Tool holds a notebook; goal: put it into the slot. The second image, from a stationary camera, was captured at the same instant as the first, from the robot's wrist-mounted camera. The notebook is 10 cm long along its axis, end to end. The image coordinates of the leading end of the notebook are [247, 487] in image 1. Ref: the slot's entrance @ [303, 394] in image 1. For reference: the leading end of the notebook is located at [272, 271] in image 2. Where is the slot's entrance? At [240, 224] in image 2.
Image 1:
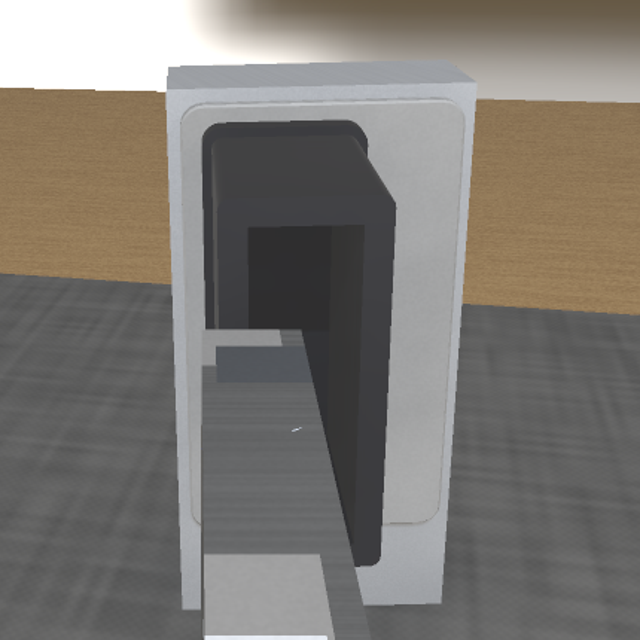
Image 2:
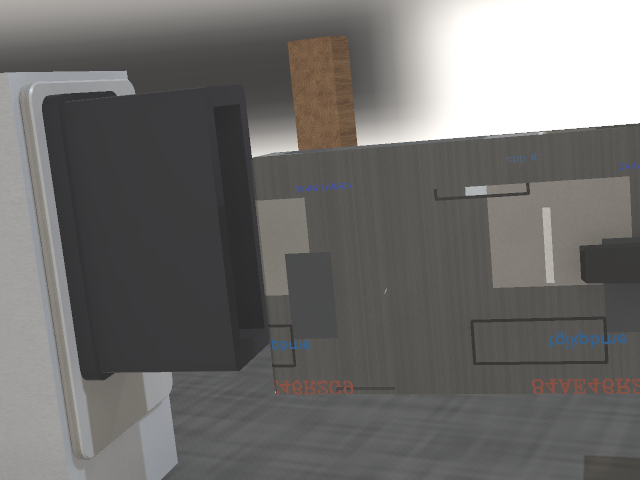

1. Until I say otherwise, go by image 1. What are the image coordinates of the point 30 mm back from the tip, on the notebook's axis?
[258, 612]
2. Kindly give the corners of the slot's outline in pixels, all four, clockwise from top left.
[247, 227], [364, 224], [353, 544], [249, 546]
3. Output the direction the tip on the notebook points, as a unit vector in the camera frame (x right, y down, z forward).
[0.00, -0.32, 0.95]
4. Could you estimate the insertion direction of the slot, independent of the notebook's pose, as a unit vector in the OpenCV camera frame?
[-0.01, -0.32, 0.95]
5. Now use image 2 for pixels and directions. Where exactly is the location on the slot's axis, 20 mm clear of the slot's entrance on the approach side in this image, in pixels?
[312, 219]
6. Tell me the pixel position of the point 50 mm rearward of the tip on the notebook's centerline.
[469, 263]
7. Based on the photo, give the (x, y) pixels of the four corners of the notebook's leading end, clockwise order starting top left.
[250, 159], [269, 154], [291, 374], [274, 391]
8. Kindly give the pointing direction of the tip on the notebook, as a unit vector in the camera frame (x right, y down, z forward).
[-0.96, 0.05, 0.28]
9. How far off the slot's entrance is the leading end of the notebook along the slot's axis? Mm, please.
11 mm
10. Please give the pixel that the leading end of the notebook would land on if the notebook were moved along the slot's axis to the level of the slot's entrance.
[231, 273]
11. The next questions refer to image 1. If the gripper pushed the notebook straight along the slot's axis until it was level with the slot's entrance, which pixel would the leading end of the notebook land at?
[244, 451]
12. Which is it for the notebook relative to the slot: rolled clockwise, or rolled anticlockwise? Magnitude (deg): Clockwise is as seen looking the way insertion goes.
clockwise, 1°
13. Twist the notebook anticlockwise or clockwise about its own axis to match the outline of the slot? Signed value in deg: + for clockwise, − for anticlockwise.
-1
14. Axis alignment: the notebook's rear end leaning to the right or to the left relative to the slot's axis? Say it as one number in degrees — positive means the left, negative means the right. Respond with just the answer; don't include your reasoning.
0
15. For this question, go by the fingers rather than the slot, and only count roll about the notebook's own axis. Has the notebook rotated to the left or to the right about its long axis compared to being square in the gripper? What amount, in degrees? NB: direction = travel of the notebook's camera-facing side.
0°
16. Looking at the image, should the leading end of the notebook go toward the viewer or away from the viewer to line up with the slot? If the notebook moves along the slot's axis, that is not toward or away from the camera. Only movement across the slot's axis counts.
toward
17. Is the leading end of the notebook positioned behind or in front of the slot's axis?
behind
